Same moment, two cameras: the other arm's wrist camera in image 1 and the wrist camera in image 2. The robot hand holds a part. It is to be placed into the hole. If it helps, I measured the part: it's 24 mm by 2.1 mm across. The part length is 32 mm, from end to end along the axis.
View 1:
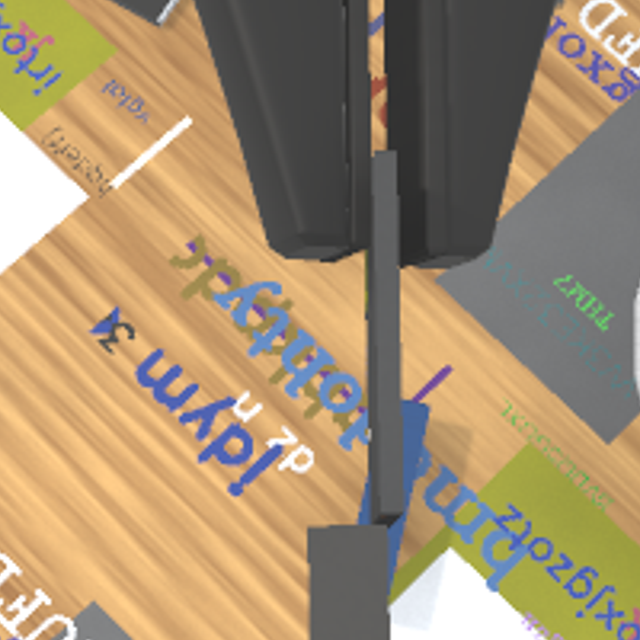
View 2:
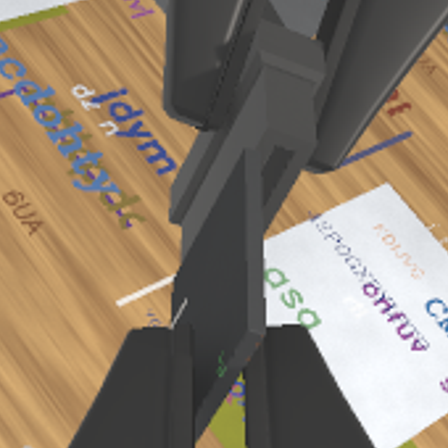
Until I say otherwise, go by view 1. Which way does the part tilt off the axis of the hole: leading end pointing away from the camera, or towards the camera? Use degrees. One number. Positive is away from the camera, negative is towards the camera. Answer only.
0
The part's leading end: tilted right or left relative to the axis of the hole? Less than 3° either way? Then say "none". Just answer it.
none
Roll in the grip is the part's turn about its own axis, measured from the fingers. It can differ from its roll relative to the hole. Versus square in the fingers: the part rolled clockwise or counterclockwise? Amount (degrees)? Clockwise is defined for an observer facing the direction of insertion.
clockwise, 24°
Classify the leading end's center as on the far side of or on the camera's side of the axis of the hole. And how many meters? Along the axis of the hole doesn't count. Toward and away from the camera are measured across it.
far side, 0.001 m
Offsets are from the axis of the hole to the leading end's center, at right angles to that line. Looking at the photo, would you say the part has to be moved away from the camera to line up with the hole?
No
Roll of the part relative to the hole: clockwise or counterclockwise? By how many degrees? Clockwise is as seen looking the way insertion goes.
0°
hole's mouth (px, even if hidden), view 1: (344, 532)
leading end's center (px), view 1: (385, 522)
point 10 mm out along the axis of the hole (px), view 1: (341, 427)
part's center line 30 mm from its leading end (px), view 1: (379, 208)
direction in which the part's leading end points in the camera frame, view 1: [0.02, 1.00, -0.02]
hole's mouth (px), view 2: (245, 219)
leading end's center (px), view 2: (214, 217)
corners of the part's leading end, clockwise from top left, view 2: (245, 145), (260, 151), (187, 283), (172, 278)
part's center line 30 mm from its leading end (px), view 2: (212, 390)
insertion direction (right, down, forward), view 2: [-0.01, -0.66, 0.75]
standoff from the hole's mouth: 0.001 m
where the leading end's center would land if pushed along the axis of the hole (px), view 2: (214, 213)
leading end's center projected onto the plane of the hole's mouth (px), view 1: (386, 532)
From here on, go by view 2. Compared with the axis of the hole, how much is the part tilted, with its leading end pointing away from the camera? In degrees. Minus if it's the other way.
0
